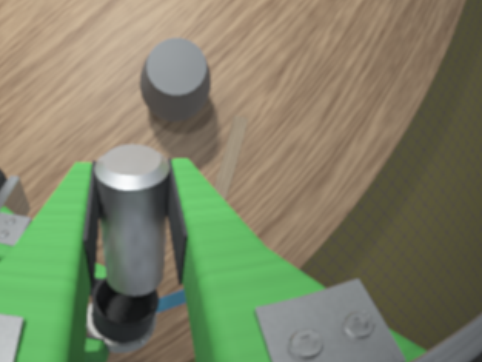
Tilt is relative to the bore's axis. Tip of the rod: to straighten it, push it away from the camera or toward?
Away
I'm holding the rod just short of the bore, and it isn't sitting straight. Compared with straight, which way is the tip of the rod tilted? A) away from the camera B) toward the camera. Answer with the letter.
B
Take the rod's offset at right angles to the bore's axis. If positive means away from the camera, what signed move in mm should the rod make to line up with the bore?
-2 mm
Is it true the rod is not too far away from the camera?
No
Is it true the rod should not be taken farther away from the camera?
Yes
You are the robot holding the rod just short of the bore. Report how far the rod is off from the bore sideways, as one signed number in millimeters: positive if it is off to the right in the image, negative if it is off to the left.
+2 mm
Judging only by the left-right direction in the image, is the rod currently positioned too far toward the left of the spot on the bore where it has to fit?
No
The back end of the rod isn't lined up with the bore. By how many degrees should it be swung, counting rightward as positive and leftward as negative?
+7.2°
